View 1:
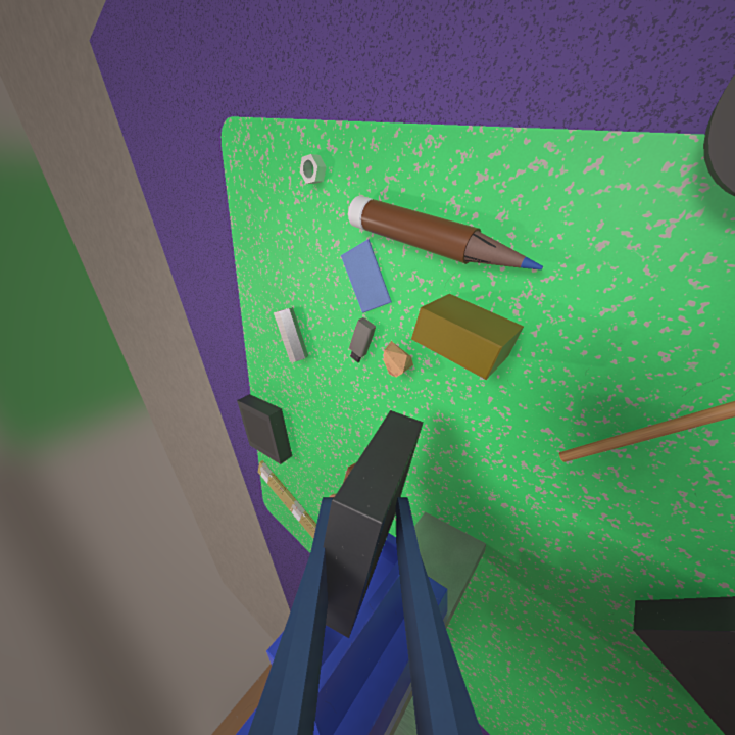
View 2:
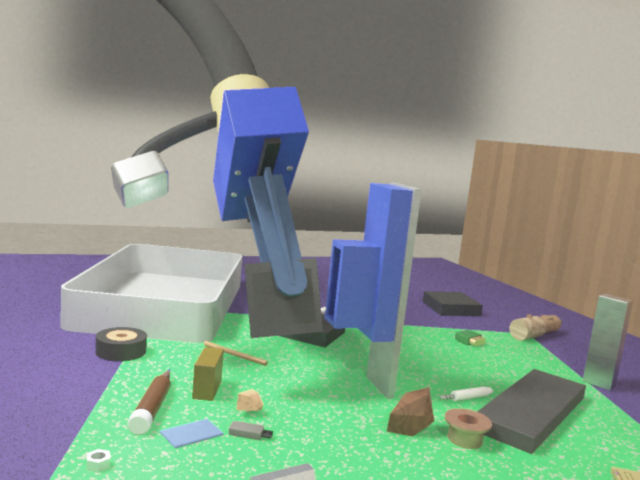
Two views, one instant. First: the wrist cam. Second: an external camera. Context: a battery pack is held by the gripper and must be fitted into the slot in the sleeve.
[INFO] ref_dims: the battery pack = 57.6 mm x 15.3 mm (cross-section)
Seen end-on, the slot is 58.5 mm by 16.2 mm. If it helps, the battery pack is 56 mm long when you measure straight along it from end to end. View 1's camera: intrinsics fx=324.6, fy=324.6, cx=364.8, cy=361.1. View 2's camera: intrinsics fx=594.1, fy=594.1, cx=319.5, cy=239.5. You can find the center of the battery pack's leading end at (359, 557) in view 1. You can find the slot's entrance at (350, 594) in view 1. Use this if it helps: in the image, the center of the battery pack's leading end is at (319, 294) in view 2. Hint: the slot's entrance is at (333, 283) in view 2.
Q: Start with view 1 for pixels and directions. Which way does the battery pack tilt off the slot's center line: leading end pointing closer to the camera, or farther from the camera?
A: Farther

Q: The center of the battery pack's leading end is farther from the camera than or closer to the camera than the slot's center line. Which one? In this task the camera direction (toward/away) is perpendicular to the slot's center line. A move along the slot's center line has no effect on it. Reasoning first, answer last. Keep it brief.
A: View 1: leading end at (359, 557), slot at (350, 594)
View 2: leading end at (319, 294), slot at (333, 283)
Let g be the gap along the axis, d the offset away from view 1's camera, and s the offset to the right in view 1
s ≈ 6.6 mm
In view 1 it looks 11.4 mm out along the axis: 0.54 g + 0.84 d - 0.03 s = 11.4
In view 2 it looks 11.5 mm out along the axis: 0.93 g - 0.21 d + 0.3 s = 11.5
Solving: g = 11.7 mm, d = 6.3 mm
So: Farther

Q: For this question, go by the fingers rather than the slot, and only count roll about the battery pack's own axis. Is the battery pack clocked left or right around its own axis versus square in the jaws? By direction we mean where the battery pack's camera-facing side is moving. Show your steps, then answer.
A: Across its leading end, its midline runs from (343, 549) to (376, 565)
Square in the fingers, that would run from (342, 555) to (377, 559)
So it's rolled about 21° left
So: Left

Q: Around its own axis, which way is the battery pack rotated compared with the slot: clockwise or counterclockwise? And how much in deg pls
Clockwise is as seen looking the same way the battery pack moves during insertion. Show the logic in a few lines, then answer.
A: Across its leading end, its midline runs from (343, 549) to (376, 565)
Matched to the slot, that would run from (346, 545) to (373, 570)
So it's rolled about 18° counterclockwise
So: 18° counterclockwise

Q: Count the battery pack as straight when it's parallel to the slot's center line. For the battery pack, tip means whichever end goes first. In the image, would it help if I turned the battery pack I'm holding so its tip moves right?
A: Yes

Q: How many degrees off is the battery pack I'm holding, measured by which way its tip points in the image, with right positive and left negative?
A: -16°
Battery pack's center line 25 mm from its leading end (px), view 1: (370, 515)
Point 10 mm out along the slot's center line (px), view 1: (347, 578)
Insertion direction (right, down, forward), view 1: [0.10, 0.92, 0.39]
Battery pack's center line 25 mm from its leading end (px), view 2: (287, 297)
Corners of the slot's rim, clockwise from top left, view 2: (333, 245), (341, 249), (333, 321), (326, 315)
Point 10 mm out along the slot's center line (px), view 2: (321, 283)
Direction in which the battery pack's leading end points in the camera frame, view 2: [0.99, -0.08, 0.09]
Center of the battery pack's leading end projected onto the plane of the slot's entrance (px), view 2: (332, 294)
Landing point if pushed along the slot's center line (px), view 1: (362, 575)
